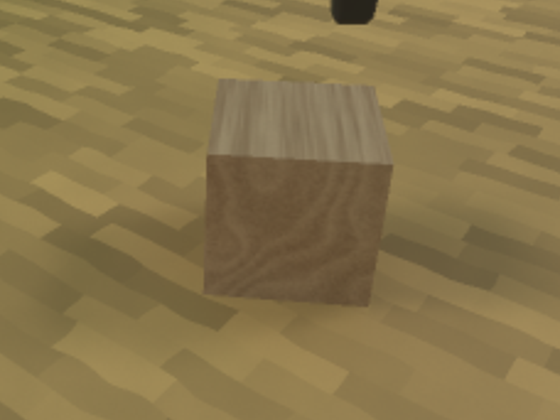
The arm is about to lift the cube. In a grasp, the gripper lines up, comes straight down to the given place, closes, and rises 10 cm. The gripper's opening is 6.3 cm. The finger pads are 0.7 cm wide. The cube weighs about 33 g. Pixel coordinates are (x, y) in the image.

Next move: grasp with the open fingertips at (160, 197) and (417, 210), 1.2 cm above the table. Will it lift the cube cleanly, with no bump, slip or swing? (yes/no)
yes
